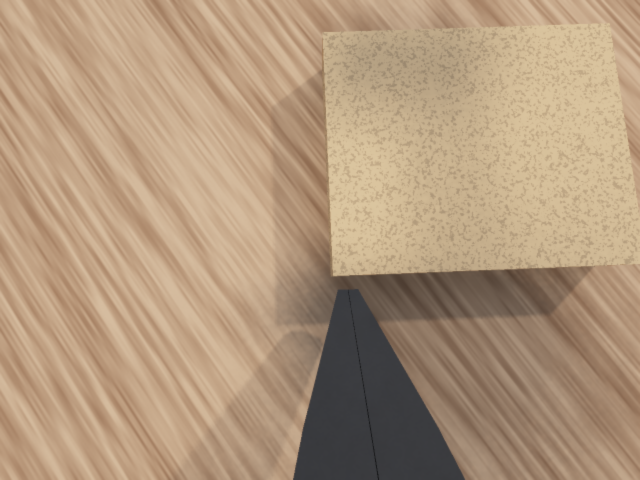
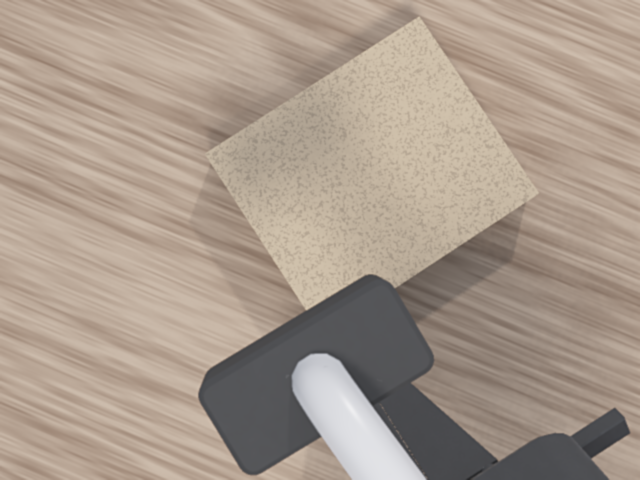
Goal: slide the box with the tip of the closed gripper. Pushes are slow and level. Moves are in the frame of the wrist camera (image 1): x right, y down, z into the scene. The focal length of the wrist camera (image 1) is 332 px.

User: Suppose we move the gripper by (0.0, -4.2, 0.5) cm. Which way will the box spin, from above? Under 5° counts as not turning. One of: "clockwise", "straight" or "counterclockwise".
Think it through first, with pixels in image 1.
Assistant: The push goes from (347, 302) to (345, 185).
In image 1, it goes mostly up.
The center of mass is at (464, 154). Projected to the push's height, it's at (469, 150).
The push's line passes left of the center of mass.
Pushing up, left of the center of mass, turns it clockwise.
Answer: clockwise

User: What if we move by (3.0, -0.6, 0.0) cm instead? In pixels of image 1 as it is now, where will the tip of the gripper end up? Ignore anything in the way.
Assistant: (431, 285)
